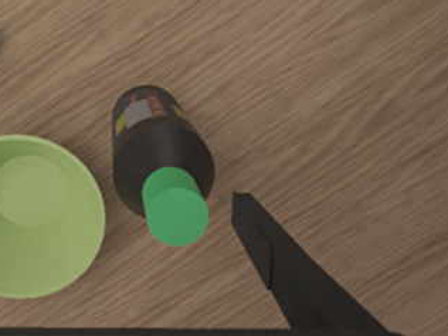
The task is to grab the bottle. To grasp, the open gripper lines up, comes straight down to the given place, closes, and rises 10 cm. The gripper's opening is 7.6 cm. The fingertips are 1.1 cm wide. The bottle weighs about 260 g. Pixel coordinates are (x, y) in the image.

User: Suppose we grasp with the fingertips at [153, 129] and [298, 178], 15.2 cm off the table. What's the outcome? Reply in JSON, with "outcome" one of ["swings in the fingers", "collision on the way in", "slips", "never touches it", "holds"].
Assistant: {"outcome": "never touches it"}
